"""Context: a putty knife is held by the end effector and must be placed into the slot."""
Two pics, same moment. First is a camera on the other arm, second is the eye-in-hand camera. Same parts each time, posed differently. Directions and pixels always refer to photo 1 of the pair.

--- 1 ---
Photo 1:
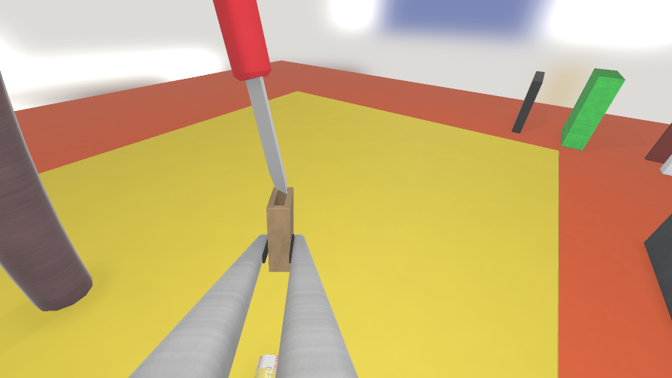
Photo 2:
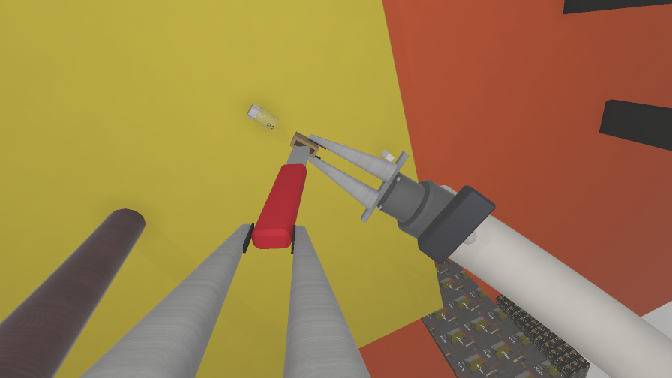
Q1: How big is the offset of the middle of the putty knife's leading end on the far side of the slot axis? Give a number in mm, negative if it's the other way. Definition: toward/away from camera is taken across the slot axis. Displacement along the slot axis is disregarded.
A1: 2.5
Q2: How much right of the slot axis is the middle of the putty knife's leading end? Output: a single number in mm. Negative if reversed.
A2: 0.0
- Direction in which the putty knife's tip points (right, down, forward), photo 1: [0.14, 0.91, 0.39]

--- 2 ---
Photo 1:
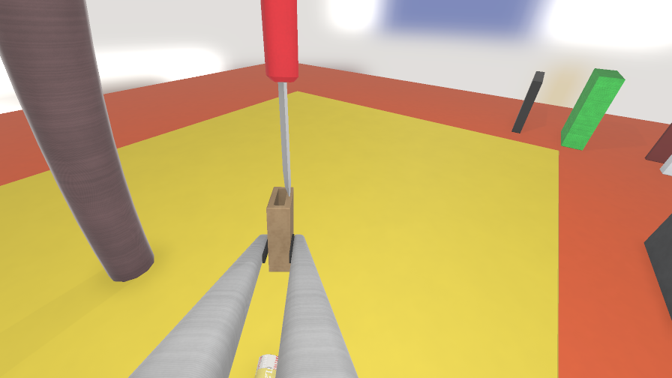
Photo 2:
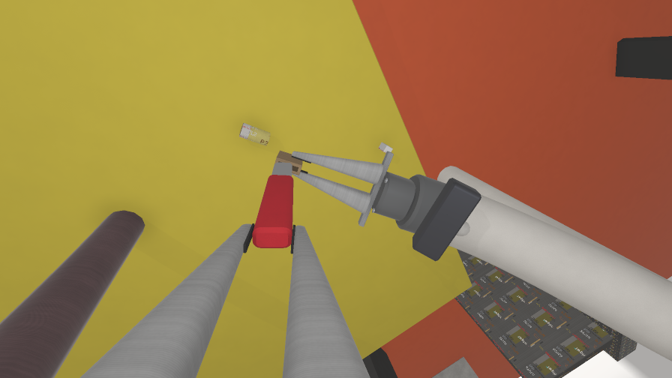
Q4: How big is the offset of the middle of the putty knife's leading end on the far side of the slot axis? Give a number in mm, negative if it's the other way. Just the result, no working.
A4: 4.6
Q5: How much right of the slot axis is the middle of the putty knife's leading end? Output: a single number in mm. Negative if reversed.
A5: 3.0
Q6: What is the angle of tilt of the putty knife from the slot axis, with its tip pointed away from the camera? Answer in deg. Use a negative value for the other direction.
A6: 3
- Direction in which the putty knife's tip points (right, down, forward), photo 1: [-0.03, 0.90, 0.43]

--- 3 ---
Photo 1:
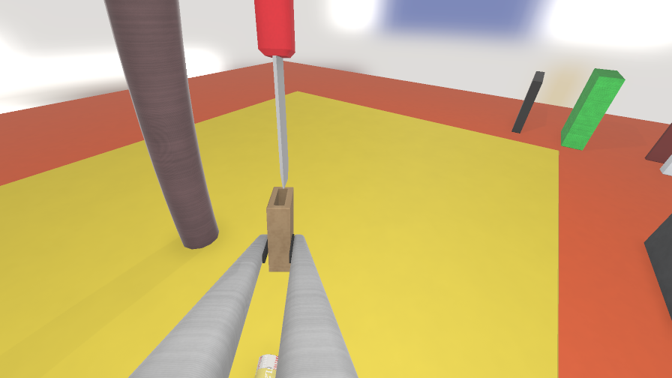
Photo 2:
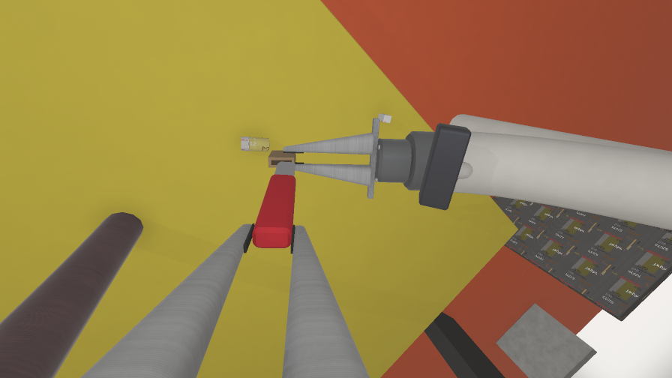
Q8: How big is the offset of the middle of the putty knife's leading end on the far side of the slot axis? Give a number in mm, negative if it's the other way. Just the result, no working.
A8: -6.3
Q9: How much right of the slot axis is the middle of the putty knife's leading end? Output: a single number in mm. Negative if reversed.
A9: 2.1
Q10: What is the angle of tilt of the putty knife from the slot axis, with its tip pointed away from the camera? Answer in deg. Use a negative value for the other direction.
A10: 0
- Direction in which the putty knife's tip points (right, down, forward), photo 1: [-0.02, 0.92, 0.39]

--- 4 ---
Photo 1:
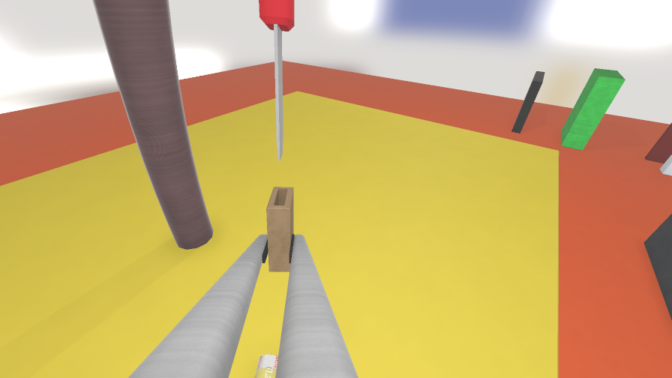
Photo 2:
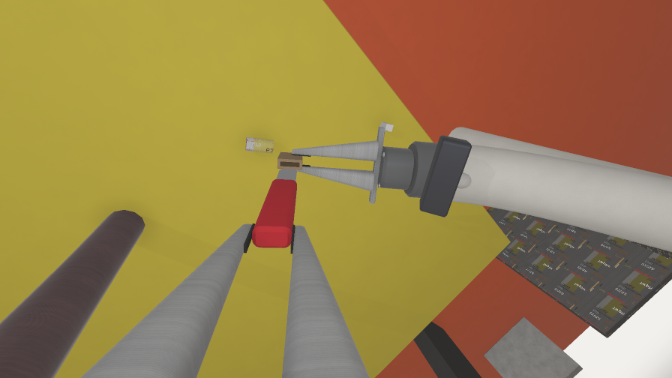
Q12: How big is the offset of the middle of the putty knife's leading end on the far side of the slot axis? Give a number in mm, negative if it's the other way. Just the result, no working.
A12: 0.0
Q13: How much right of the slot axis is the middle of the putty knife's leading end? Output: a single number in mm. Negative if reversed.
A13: 0.0
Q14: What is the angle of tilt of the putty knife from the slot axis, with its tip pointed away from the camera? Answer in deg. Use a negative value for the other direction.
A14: 0
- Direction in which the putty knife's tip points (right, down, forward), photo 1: [-0.06, 0.92, 0.38]

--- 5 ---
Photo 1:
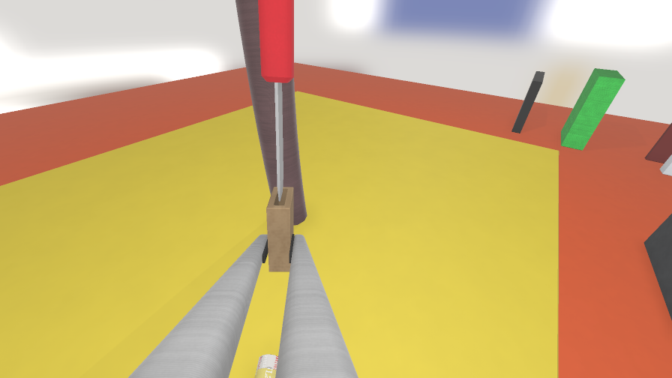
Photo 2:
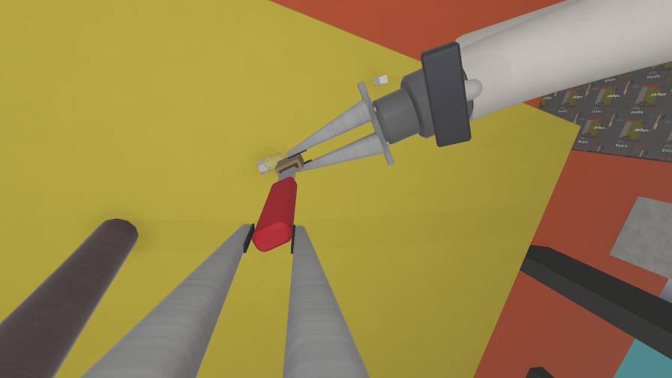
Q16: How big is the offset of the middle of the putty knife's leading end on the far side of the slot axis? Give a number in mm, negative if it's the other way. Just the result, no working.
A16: 0.2
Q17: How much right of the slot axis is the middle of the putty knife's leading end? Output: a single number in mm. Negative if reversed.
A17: -0.2
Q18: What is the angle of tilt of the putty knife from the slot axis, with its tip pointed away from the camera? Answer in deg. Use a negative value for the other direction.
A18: 0
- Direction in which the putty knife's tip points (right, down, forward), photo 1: [-0.06, 0.92, 0.39]

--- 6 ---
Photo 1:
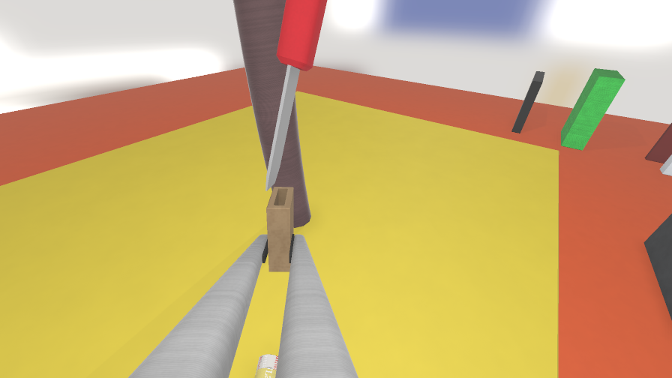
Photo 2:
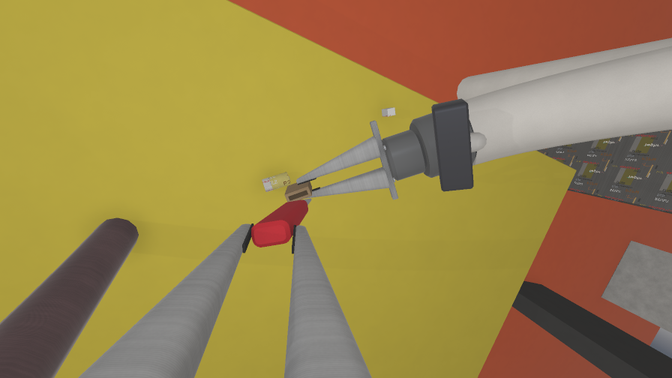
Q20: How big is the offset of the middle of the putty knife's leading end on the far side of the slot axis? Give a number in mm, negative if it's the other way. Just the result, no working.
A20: -4.5
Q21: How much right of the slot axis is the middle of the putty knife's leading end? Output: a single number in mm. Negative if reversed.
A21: -4.9
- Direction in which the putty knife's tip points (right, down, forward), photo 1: [-0.26, 0.91, 0.33]
